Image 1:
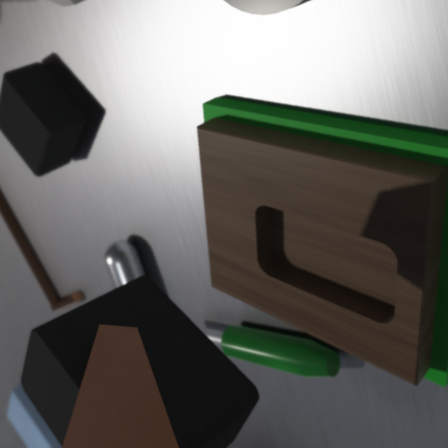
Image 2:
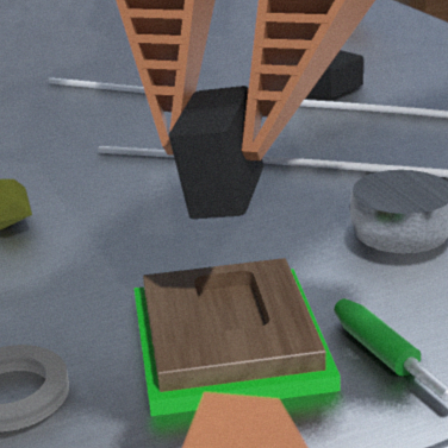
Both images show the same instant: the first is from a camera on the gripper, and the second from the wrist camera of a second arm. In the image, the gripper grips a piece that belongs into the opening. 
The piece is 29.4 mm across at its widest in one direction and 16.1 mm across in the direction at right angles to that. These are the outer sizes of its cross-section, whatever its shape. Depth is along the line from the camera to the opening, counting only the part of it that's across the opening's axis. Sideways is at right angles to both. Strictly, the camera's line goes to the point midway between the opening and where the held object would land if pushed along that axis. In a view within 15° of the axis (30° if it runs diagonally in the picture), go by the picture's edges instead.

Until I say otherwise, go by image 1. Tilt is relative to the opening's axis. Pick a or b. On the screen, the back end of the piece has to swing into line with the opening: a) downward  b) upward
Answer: a
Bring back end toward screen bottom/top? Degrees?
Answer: Toward screen bottom, 5°
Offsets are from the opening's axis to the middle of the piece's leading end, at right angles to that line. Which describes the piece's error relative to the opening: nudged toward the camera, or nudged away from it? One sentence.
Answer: It's nudged away from the camera.
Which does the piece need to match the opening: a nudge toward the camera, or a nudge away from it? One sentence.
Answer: It needs a nudge toward the camera.
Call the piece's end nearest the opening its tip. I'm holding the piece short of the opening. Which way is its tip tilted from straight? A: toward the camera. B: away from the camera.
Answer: B
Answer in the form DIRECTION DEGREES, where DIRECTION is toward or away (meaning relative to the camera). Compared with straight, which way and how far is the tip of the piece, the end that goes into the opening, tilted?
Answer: away 7
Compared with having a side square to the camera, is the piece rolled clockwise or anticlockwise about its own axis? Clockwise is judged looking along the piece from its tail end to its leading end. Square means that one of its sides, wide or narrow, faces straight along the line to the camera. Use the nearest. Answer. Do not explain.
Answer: Anticlockwise
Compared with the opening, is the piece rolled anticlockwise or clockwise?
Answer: Clockwise
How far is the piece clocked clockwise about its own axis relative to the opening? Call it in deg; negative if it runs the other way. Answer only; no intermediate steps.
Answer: +22
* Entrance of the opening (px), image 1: (319, 261)
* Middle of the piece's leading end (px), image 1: (185, 355)
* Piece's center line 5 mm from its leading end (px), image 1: (166, 367)
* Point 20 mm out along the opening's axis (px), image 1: (265, 309)
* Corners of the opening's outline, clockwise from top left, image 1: (254, 201), (398, 248), (393, 329), (258, 271)
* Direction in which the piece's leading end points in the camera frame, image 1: [0.75, -0.21, 0.63]
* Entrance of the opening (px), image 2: (230, 299)
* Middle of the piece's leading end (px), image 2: (227, 191)
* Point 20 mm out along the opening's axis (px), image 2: (227, 242)
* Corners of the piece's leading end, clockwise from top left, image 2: (212, 169), (265, 164), (245, 216), (187, 220)
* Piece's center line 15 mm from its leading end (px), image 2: (216, 143)
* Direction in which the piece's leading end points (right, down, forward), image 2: [0.20, 0.83, 0.52]
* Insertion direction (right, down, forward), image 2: [0.05, 0.86, 0.51]
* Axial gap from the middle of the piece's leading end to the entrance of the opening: 38.6 mm
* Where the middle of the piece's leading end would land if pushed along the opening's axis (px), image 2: (233, 306)
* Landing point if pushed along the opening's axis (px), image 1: (302, 255)
